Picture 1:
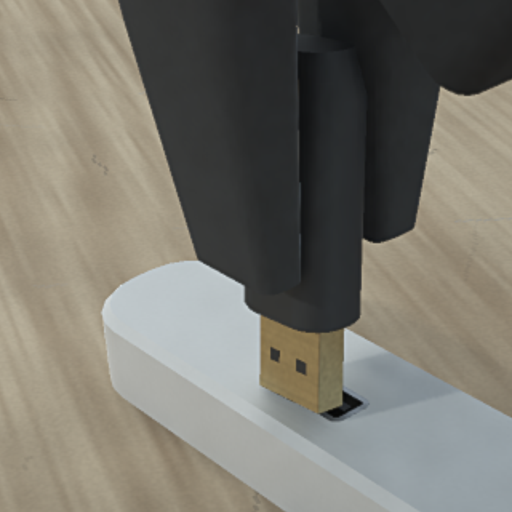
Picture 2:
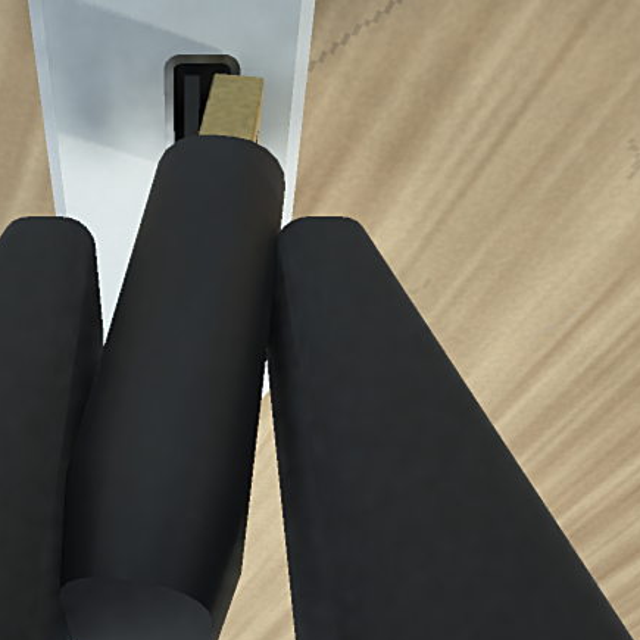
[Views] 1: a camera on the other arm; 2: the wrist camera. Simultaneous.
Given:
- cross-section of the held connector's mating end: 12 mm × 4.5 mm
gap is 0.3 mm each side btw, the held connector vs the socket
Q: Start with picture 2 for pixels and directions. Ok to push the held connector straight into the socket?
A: No. Tilt the held connector's rear end 9° to the right and 5° nearer to the camera, pivoting on its leading end. Shift the held connector 3 mm to the left. Then slide it straight in.

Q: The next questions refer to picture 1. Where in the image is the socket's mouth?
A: x=318, y=392

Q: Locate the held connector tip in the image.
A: x=300, y=395

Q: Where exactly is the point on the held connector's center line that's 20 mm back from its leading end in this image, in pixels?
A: x=302, y=254

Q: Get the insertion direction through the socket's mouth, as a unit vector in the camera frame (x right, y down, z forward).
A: [0.09, 0.85, 0.52]

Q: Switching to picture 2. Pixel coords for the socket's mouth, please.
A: x=201, y=127

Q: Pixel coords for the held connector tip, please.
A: x=236, y=131

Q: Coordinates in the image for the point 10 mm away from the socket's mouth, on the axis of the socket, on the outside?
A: x=203, y=185

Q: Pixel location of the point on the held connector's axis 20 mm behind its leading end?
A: x=206, y=281

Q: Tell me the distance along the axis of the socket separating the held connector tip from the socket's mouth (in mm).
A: 1

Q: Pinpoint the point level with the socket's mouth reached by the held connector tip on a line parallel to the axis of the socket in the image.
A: x=235, y=126

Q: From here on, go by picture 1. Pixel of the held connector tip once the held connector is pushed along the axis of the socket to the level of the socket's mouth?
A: x=300, y=402

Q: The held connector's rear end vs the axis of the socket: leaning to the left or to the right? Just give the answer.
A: right

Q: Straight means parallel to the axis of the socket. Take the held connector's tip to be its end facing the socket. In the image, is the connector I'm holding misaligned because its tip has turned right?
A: No
